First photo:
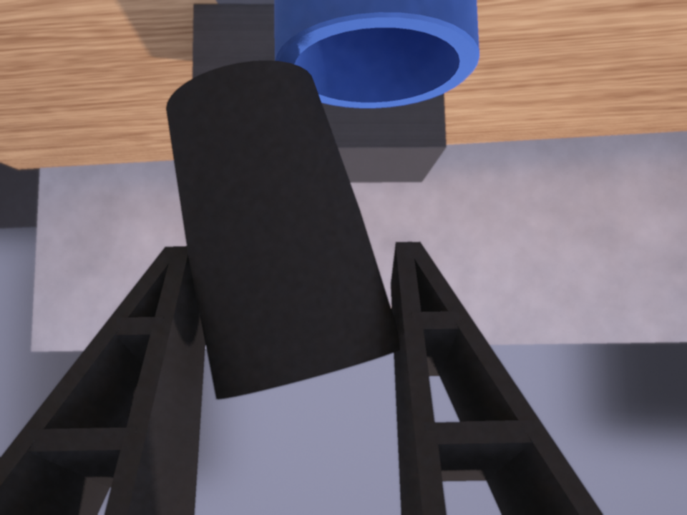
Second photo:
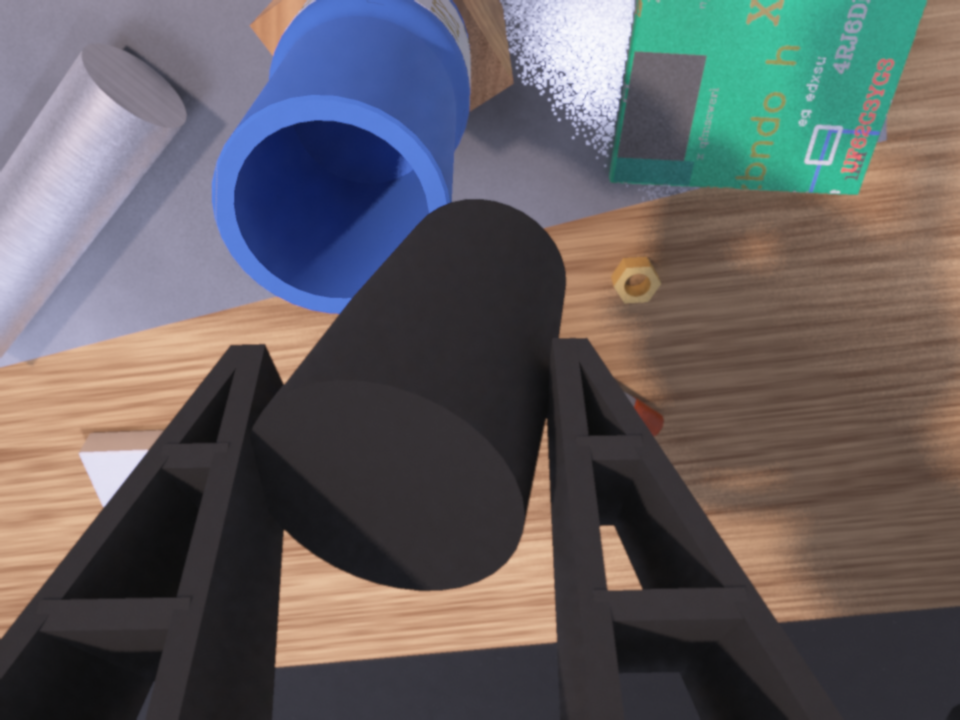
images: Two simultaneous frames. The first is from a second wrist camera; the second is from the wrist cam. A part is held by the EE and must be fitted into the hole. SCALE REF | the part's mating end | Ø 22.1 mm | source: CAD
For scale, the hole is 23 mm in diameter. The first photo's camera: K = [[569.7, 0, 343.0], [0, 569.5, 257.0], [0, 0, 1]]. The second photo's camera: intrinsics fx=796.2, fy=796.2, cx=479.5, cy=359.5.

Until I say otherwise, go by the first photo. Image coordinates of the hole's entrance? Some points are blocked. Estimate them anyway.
(376, 70)
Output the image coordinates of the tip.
(241, 99)
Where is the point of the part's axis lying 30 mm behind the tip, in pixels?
(298, 323)
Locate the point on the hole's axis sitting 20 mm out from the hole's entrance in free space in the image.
(380, 210)
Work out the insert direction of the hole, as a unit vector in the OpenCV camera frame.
[-0.02, -0.99, 0.12]
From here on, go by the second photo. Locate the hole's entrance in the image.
(332, 215)
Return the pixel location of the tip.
(483, 275)
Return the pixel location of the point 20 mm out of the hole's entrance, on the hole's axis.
(303, 304)
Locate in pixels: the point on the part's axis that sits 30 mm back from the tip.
(405, 446)
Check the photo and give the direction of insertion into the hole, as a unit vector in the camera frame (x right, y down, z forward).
[-0.01, -0.59, 0.81]
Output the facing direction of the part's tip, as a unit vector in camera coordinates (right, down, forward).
[0.23, -0.58, 0.78]
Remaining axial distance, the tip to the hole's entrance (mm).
6.1 mm
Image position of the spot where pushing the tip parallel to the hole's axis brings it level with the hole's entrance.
(483, 251)
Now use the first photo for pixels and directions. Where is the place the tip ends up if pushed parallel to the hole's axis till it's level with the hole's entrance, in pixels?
(242, 55)
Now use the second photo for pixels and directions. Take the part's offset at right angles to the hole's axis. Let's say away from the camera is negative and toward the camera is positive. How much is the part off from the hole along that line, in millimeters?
-1.6 mm
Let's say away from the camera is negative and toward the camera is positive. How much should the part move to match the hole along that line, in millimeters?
+1.6 mm
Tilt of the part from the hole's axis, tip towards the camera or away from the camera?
Towards
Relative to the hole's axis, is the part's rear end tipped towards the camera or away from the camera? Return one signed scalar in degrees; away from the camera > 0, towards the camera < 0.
3
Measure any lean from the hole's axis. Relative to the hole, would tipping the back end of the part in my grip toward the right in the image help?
Yes
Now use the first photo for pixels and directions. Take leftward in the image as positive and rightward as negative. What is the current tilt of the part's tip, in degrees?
14°
